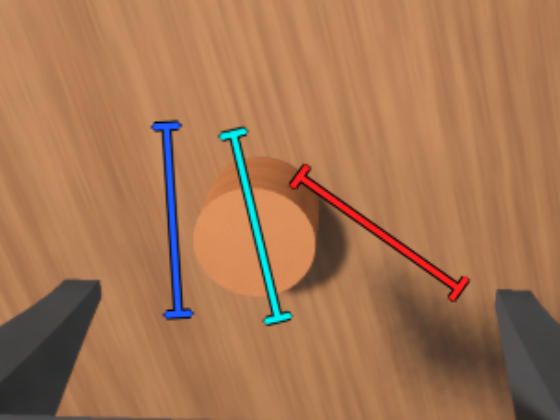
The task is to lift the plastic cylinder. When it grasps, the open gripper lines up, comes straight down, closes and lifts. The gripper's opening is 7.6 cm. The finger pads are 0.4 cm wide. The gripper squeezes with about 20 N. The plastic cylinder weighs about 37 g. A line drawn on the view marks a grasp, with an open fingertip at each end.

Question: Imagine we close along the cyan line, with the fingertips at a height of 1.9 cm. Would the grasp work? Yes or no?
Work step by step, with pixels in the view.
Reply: Open fingertips: (233, 133) and (277, 318)
Way in: clear.
The fingers overlap it by 1.0 cm from their tips.
Width at the pads: 4.2 cm
Once gripped, the pads press on it head-on.
Weight: about 37 g
Center of mass: (259, 225), 0.0 cm horizontally from the middle of where it's gripped
The pads can hold that.
Answer: Yes
